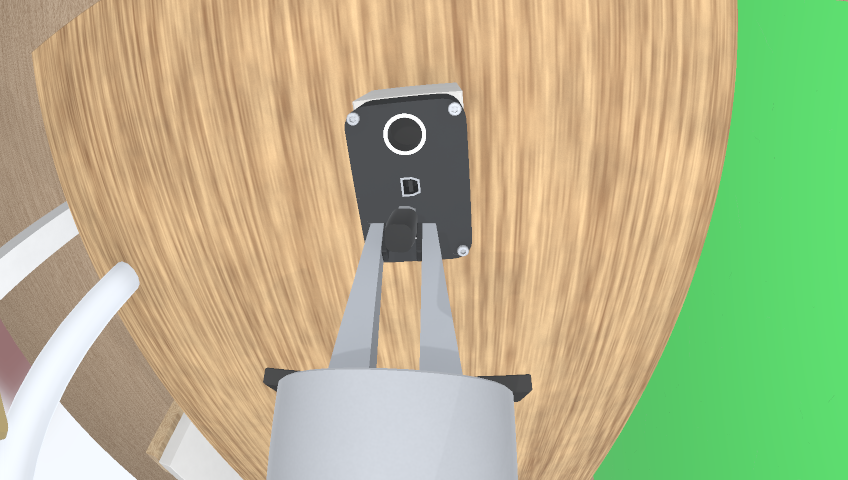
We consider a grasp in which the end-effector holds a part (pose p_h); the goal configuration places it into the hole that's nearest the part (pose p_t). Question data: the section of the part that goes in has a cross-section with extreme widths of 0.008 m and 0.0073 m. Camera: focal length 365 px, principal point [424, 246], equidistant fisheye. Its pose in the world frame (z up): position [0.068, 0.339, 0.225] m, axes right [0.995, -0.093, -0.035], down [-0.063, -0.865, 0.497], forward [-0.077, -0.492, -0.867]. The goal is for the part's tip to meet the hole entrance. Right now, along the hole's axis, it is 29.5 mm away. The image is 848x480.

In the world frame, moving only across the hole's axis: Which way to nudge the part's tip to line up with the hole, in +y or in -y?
+y

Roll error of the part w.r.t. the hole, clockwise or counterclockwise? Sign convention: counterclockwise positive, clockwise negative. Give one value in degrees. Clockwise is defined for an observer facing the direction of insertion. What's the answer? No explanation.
-5

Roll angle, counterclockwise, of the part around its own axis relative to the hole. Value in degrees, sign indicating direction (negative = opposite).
-5

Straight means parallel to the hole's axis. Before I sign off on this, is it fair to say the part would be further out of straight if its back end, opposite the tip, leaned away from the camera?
No

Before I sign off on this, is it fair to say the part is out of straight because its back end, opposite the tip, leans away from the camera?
No

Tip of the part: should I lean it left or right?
Left.

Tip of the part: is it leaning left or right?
Right.

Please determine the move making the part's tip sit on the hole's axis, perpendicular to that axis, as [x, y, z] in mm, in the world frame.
[-0.3, 2.6, 0.0]

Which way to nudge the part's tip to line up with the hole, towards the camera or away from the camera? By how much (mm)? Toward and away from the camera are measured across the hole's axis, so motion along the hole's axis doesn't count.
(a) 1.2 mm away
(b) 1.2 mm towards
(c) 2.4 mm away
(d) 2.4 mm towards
d

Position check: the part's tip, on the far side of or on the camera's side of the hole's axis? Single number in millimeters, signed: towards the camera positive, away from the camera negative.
-2.4

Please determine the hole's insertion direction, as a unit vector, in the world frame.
[0.00, 0.00, -1.00]

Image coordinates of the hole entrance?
[410, 186]

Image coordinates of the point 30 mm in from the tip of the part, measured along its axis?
[398, 236]

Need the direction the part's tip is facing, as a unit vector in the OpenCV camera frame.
[0.07, -0.37, 0.93]

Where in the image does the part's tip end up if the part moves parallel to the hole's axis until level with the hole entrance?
[411, 191]
